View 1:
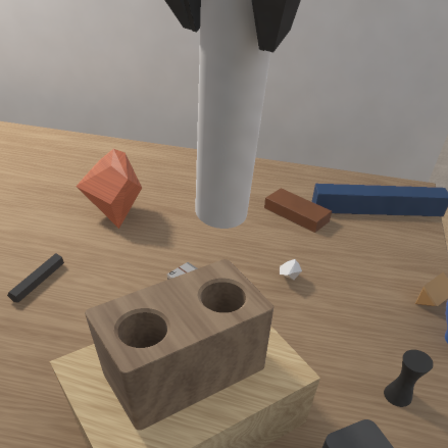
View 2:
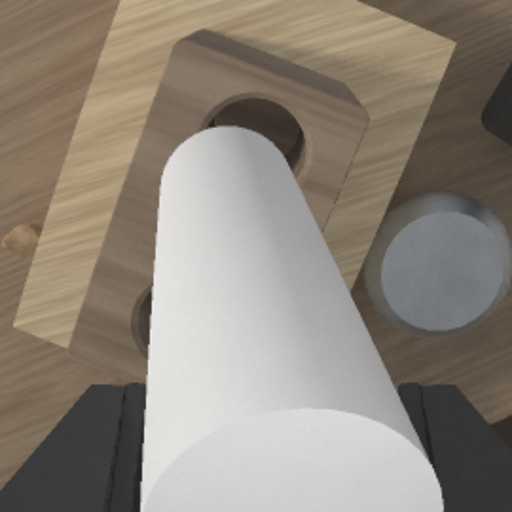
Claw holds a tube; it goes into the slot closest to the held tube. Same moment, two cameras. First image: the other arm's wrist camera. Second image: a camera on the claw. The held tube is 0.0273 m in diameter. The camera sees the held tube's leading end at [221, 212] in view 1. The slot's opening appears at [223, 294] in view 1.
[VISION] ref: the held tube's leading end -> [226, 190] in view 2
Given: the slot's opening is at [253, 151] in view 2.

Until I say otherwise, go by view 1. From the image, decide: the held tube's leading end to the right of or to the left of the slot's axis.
left
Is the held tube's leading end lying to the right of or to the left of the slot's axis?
left
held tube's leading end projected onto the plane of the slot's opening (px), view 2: [237, 143]
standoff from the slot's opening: 53.4 mm
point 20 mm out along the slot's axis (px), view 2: [252, 166]
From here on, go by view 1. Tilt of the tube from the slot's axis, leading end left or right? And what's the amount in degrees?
left, 3°
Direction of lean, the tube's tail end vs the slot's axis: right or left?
right
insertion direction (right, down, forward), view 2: [0.00, -0.22, 0.98]
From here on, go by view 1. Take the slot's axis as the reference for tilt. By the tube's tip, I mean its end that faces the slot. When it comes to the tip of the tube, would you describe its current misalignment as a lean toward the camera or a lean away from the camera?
Away
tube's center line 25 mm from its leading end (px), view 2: [234, 230]
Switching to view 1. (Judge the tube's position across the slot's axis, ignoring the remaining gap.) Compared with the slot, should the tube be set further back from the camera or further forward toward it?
Further forward
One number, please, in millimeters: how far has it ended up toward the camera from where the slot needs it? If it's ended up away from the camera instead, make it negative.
-4.3 mm
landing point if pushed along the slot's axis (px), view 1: [219, 290]
